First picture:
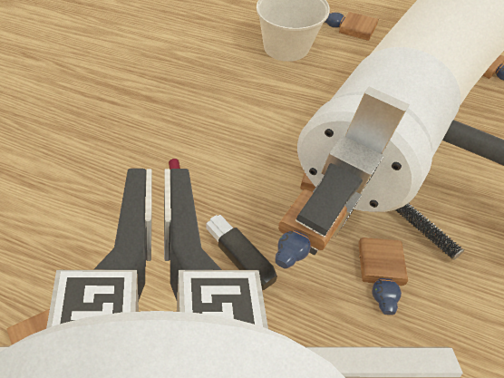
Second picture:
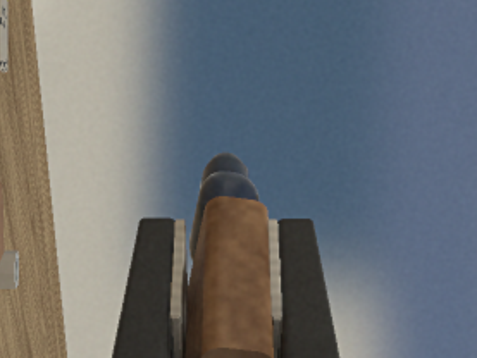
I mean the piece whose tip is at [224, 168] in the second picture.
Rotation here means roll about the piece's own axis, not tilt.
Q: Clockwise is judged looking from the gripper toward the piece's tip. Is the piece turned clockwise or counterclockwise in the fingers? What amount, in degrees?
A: clockwise, 10°
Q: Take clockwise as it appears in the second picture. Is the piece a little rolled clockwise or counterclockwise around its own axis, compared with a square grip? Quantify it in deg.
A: clockwise, 10°
